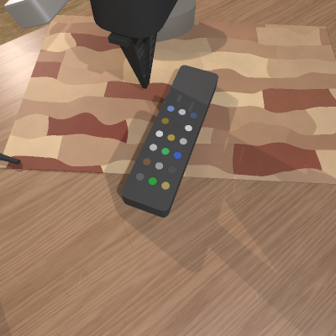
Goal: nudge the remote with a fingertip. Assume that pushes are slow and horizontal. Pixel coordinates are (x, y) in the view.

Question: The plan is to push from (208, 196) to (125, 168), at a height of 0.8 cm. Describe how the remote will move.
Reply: It slides, and turns clockwise by about 30° (seen from above).
